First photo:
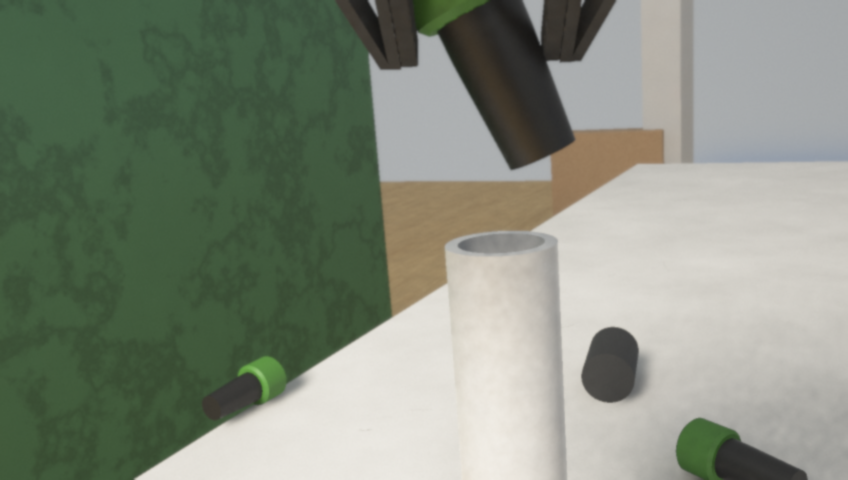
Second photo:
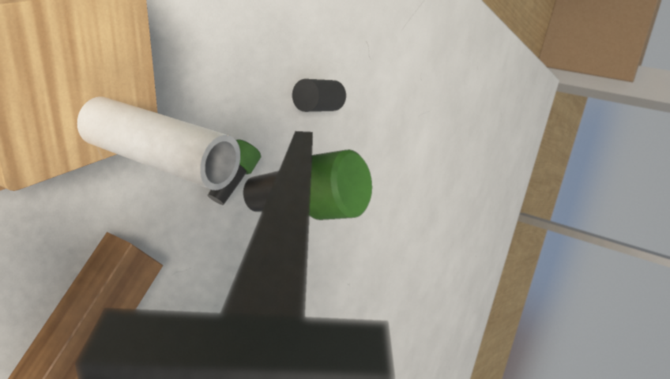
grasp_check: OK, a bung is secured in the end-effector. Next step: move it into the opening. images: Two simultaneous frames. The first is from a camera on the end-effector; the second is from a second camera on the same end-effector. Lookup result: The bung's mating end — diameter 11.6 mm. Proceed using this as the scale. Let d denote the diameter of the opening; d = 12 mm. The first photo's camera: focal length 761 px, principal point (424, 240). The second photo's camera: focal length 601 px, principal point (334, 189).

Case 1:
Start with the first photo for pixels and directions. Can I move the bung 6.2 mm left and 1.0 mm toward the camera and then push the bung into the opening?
No. Swing the bung's back end 22° right, pivoting on its leading end. Then make that move, and guide it straight in.
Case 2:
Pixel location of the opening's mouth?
(500, 242)
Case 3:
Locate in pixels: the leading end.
(542, 154)
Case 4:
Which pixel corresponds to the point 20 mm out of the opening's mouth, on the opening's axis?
(492, 94)
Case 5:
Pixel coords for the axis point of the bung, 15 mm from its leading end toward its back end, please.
(495, 51)
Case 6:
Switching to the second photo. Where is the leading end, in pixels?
(256, 194)
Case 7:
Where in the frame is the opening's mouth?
(220, 162)
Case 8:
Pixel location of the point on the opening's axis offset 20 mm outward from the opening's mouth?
(278, 182)
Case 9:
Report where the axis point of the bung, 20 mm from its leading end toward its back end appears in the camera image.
(313, 187)
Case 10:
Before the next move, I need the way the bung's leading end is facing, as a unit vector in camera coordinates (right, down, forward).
[-0.79, 0.08, 0.60]
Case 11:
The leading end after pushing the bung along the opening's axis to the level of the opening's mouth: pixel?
(224, 182)
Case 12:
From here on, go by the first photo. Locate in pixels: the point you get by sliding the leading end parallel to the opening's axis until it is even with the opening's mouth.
(546, 238)
